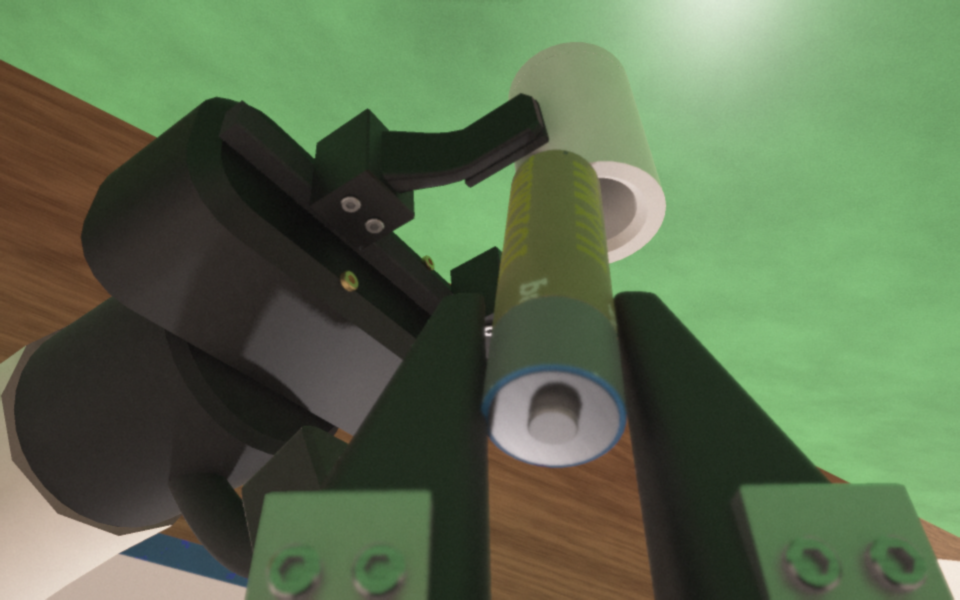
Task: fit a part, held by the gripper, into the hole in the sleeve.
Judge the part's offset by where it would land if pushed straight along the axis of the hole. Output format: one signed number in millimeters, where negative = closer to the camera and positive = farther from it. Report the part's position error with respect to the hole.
-14
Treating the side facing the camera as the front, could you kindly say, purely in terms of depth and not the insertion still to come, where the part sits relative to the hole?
In front of it
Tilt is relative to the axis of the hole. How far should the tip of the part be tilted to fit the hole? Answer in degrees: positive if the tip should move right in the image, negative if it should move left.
-4°
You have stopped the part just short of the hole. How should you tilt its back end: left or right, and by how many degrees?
Right, 4°
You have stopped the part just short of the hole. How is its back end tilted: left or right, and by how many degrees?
Left, 4°
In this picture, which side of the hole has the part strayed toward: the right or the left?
It has strayed toward the left.
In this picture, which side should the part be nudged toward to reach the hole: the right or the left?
It should be nudged toward the right.
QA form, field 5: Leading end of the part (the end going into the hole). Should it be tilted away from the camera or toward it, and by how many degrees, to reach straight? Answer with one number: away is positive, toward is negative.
-16°
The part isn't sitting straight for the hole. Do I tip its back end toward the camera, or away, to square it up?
Away
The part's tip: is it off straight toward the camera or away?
Away, by 16°.
